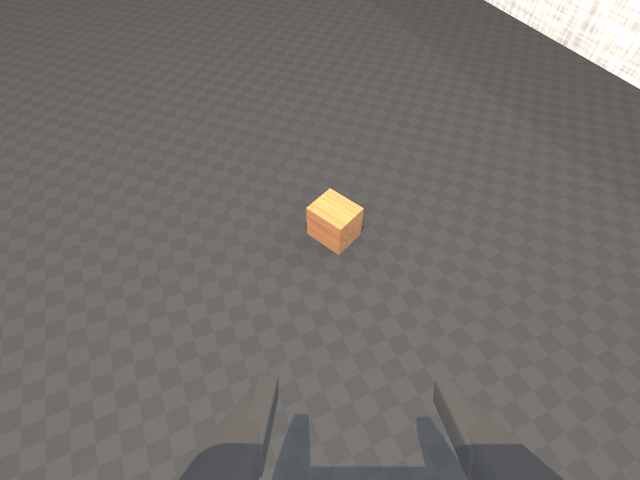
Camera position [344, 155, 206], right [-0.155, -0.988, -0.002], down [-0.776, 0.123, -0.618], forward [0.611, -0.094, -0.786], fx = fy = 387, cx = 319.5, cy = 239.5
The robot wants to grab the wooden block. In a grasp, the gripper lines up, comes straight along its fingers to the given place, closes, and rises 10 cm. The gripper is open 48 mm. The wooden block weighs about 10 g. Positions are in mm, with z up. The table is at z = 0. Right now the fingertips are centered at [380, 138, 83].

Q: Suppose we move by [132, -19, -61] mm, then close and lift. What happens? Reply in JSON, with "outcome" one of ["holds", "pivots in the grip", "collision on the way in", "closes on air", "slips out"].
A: {"outcome": "holds"}

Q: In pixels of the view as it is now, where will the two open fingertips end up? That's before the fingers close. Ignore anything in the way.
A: [298, 207] and [372, 208]

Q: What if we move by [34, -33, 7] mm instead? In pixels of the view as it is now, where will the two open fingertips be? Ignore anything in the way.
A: [359, 271] and [494, 274]

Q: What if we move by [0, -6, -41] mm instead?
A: [302, 417] and [424, 420]

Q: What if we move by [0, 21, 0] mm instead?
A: [210, 398] and [367, 401]

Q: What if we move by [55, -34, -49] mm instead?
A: [344, 297] and [439, 299]
